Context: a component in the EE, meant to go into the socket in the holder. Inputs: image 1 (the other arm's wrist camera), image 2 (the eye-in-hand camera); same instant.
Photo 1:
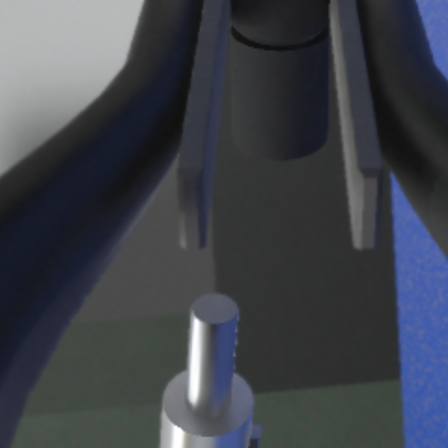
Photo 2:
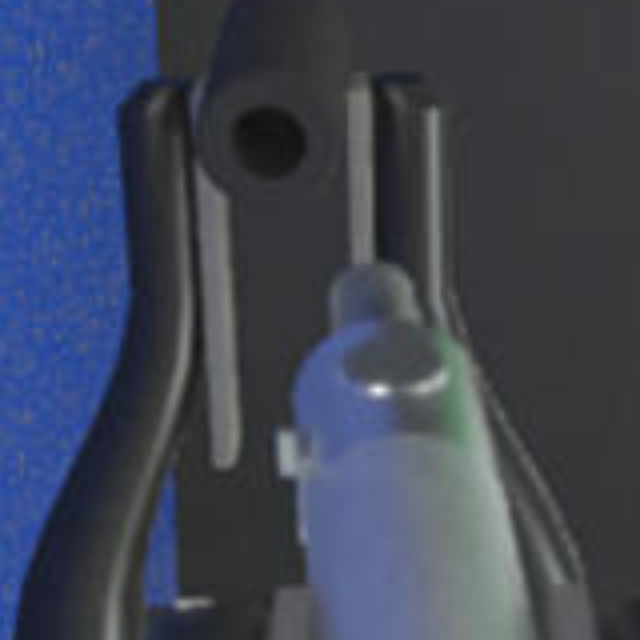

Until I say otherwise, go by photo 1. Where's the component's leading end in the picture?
[214, 308]

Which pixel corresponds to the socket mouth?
[280, 136]

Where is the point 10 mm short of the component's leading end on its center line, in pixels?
[209, 382]

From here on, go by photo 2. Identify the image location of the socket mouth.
[267, 143]

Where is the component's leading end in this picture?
[371, 298]

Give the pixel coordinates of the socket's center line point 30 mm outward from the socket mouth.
[239, 318]

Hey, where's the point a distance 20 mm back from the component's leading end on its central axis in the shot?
[397, 471]

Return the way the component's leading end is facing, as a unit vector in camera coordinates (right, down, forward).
[-0.11, -0.55, 0.83]

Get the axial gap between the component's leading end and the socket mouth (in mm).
20.6 mm

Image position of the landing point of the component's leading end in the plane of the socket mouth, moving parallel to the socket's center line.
[372, 181]

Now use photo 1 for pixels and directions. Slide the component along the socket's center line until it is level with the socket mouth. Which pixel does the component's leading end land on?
[211, 151]

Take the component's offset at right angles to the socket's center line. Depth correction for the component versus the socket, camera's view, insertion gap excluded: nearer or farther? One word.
farther

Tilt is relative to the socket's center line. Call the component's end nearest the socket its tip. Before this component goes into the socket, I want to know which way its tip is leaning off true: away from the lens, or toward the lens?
Away from the lens

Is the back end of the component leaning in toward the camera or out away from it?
toward

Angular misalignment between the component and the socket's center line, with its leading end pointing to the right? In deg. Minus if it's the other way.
4.7

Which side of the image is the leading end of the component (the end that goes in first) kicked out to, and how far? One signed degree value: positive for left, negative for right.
-4.7°

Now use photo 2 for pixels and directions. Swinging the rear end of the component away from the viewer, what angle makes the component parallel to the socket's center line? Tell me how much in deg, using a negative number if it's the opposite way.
-3.5

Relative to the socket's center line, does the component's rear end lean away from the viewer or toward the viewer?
away
